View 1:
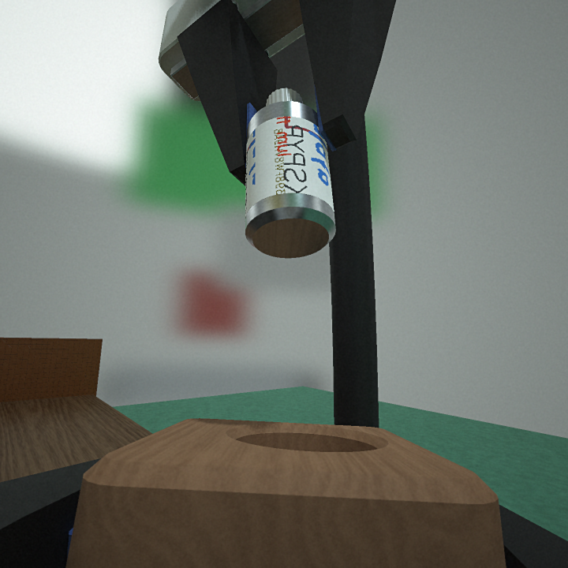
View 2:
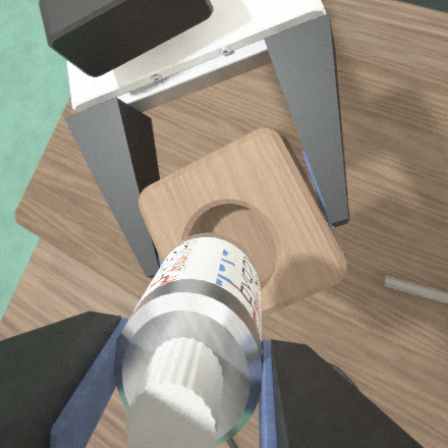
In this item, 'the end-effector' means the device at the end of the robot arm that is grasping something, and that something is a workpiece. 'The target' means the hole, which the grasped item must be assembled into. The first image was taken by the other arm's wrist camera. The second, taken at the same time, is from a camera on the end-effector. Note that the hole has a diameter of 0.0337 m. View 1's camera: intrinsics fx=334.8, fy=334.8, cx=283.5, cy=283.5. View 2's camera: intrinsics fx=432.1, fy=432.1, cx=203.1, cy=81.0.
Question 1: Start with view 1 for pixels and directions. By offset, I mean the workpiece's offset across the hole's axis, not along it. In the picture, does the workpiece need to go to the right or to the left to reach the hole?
It needs to go to the right.
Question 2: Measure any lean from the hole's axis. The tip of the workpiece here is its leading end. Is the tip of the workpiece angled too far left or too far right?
Too far right
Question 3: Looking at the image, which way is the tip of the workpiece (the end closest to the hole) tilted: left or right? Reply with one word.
right
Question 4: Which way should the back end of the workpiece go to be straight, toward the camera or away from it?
Toward the camera, by 7°.
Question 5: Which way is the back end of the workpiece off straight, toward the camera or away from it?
Away from the camera, by 7°.
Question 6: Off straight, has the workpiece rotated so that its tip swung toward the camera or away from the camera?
Toward the camera
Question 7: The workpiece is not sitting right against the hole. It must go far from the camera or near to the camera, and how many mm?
Far from the camera, by 1.8 mm.
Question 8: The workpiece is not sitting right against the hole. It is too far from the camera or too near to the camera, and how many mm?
Too near to the camera, by 1.8 mm.
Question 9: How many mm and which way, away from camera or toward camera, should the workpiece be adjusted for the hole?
1.8 mm away from the camera.
